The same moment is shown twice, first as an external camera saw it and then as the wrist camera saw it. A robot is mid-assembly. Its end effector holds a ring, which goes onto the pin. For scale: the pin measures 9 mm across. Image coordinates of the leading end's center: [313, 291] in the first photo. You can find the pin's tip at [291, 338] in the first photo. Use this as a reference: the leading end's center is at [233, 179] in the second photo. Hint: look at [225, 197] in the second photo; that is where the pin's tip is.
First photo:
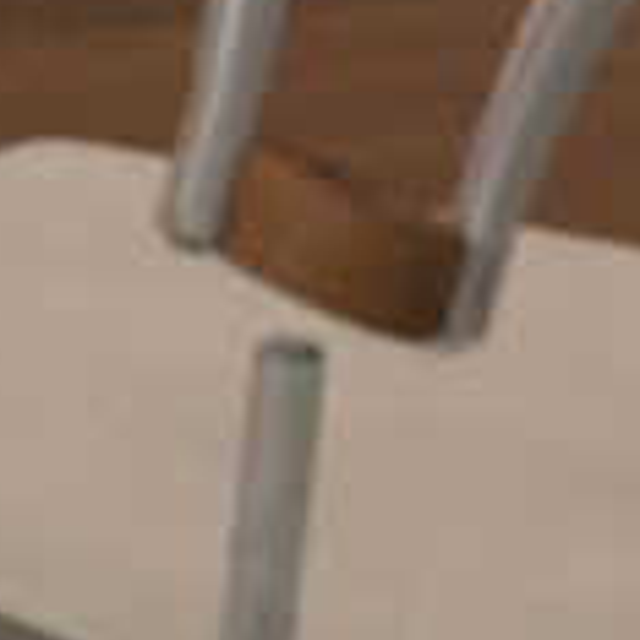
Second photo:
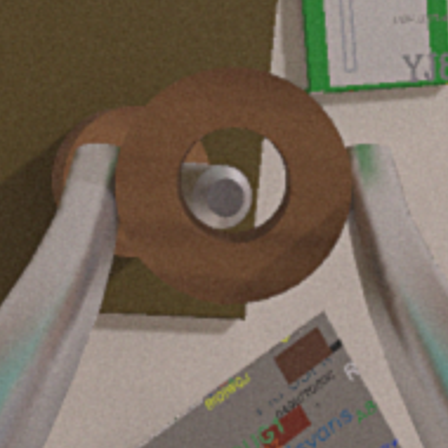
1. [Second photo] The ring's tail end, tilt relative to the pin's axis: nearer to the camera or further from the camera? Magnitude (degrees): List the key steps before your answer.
Leading end at [233, 179]
10 mm back along its center line: [233, 183]
If it were straight, that would be at [259, 183]
The difference has a component of 24.3 px nearer to the camera
At about 7.39 px/mm, that's 24.3 / 7.39 = 3.3 mm
Its tail end leans asin(3.3 / 10) = 19° that way, so its leading end points further from the camera
Final answer: nearer, 19°
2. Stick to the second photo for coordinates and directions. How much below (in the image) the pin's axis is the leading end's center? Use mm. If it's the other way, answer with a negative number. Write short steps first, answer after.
Leading end at [233, 179], pin at [225, 197]
Gap along the axis ≈ 6.7 mm
Pushed straight on, it lands at [217, 177]
Its miss has a component of 18.7 px toward the top of the picture
Scale that way ≈ 6.99 px/mm
Offset = 18.7 / 6.99 = 2.7 mm
Final answer: -2.7
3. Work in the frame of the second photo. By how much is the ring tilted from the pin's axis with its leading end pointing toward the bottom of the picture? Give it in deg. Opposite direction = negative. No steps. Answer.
-4
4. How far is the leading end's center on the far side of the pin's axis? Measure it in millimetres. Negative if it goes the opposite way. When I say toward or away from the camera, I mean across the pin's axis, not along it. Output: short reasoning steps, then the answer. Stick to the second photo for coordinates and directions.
The second photo: leading end at [233, 179], pin at [225, 197]
The first photo: leading end at [313, 291], pin at [291, 338]
Let g be the gap along the axis, d the offset away from the second photo's camera, and s the offset downward in the second photo
s ≈ -2.7 mm
In the second photo it looks 0.5 mm out along the axis: 0.33 g + 0.94 d + 0.03 s = 0.5
In the first photo it looks 5.9 mm out along the axis: 0.97 g - 0.02 d + 0.25 s = 5.9
Solving: g = 6.7 mm, d = -1.7 mm
Final answer: -1.7
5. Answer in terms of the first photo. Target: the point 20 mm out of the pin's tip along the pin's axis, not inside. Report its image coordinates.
[309, 177]
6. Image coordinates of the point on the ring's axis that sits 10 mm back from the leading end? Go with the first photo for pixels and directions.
[349, 216]
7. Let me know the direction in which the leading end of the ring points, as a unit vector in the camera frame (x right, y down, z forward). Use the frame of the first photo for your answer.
[-0.42, 0.89, 0.17]
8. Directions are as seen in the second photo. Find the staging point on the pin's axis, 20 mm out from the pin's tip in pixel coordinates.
[278, 207]
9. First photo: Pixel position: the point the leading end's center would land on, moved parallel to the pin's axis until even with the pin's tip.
[307, 345]
